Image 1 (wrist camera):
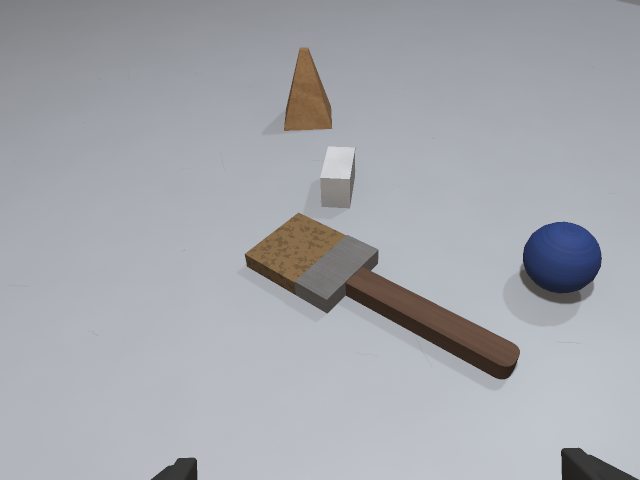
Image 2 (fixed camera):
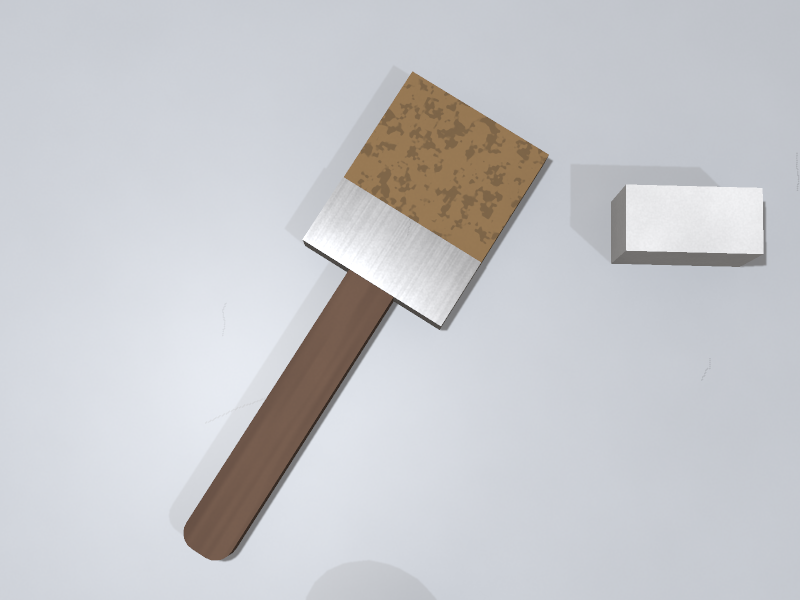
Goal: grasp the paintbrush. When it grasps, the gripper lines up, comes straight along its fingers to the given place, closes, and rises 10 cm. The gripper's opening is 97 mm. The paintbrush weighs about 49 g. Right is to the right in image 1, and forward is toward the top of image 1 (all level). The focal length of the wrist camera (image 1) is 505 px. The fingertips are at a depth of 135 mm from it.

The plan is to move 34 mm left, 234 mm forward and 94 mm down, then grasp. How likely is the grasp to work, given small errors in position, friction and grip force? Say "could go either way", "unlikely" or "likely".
unlikely
